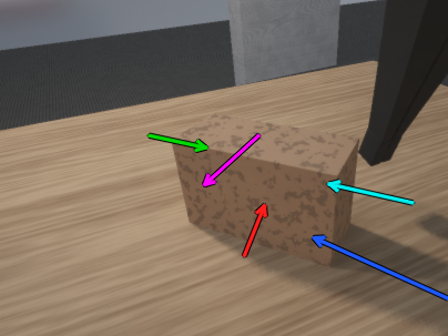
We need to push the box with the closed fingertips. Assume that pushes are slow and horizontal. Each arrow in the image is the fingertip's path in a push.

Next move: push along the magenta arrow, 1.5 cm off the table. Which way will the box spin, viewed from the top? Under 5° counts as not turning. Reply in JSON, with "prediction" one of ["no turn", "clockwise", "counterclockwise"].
{"prediction": "counterclockwise"}
